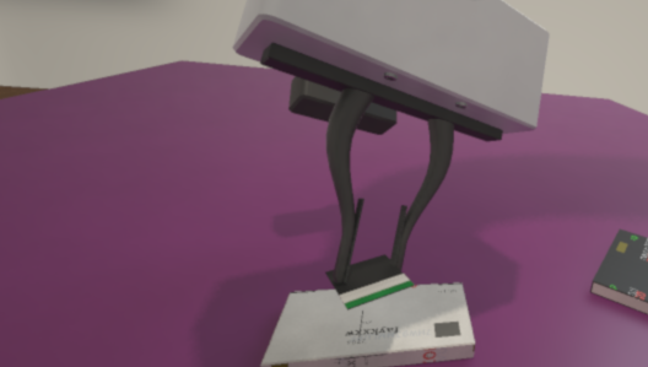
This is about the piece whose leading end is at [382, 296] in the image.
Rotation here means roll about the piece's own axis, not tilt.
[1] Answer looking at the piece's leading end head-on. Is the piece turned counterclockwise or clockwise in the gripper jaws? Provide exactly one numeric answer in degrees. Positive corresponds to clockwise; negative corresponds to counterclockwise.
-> -22

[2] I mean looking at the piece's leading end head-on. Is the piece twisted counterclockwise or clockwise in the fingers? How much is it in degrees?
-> counterclockwise, 22°

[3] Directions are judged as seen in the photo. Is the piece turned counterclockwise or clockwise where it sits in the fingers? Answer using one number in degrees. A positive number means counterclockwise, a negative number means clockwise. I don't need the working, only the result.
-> 22

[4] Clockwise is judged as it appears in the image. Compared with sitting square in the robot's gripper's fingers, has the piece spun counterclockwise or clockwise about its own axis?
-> counterclockwise
